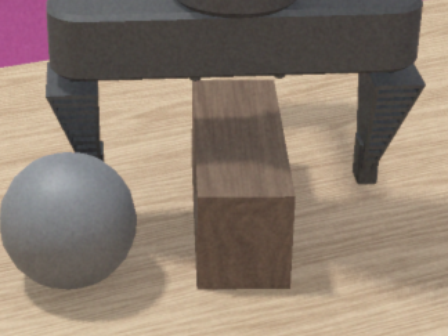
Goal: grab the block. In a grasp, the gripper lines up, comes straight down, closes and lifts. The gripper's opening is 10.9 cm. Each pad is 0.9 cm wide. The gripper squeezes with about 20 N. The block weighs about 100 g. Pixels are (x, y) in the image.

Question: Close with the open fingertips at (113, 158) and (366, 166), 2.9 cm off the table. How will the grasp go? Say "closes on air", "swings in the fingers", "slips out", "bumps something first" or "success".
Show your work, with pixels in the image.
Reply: Way in: clear.
The fingers overlap it by 1.5 cm from their tips.
Width at the pads: 3.7 cm
Once gripped, the pads press on it head-on.
Weight: about 100 g
Center of mass: (238, 177), 0.1 cm horizontally from the middle of where it's gripped
The pads can hold that.
Answer: success
